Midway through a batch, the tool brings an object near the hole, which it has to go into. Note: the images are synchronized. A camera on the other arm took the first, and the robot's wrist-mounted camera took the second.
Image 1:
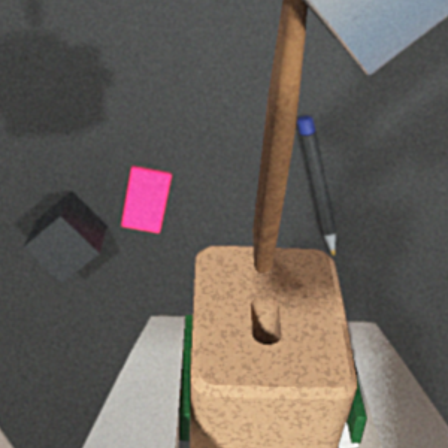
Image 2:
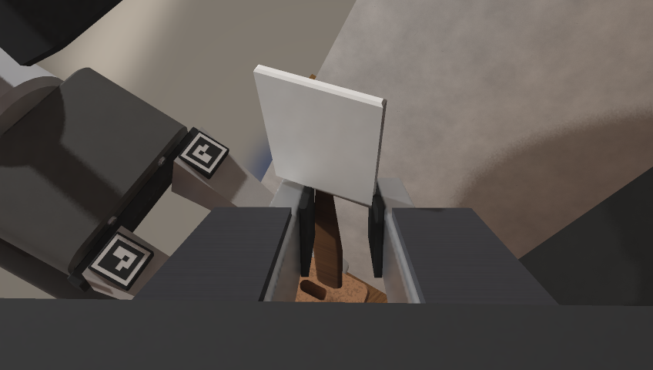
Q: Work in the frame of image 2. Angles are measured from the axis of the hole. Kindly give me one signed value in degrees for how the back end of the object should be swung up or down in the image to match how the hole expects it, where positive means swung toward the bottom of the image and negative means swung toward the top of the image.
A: +6°
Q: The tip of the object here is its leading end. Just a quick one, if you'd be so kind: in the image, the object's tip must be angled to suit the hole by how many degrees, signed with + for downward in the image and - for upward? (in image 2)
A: -6°
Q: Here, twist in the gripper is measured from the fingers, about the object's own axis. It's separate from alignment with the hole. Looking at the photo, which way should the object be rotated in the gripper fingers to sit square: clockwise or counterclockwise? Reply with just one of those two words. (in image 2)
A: counterclockwise
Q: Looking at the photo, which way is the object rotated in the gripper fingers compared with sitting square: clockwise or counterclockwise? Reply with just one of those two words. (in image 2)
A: clockwise
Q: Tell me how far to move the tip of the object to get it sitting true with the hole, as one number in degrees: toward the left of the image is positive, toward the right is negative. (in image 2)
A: 14°
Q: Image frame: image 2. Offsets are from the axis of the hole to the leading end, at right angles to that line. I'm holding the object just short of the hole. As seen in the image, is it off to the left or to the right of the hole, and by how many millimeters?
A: To the right, 5 mm
